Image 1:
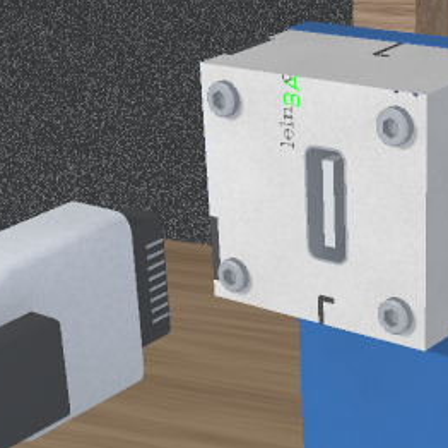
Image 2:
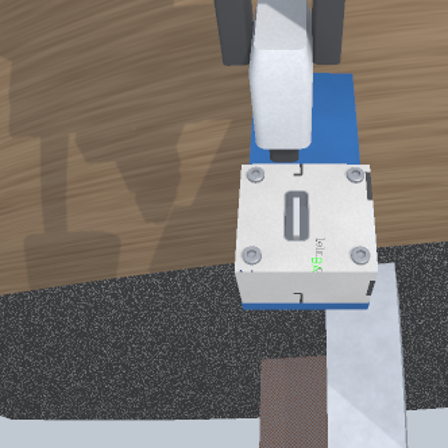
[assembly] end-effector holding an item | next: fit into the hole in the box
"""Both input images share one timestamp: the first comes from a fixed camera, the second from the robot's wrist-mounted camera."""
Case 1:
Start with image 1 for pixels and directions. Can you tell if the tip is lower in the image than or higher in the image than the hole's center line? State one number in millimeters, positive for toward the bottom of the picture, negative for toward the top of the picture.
-3
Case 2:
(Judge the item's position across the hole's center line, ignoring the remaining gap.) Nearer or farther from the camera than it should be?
nearer
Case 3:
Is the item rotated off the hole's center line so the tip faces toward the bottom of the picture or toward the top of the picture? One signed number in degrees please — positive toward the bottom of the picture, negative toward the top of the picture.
0.0
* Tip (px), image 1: [149, 271]
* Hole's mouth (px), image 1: [326, 205]
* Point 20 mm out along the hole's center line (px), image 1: [252, 242]
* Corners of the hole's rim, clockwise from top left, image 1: [305, 146], [343, 152], [345, 264], [309, 255]
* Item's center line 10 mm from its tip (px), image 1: [102, 294]
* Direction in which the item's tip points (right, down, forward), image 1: [0.66, -0.40, 0.64]
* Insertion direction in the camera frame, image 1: [0.66, -0.40, 0.64]
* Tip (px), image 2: [285, 134]
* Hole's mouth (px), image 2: [296, 215]
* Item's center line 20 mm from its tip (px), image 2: [283, 78]
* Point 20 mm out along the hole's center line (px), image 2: [296, 180]
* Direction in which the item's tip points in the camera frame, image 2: [0.00, 0.36, 0.93]
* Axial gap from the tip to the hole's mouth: 47 mm
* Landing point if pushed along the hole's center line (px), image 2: [288, 228]
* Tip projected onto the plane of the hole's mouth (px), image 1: [338, 178]
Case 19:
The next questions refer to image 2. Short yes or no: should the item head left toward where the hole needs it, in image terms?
No
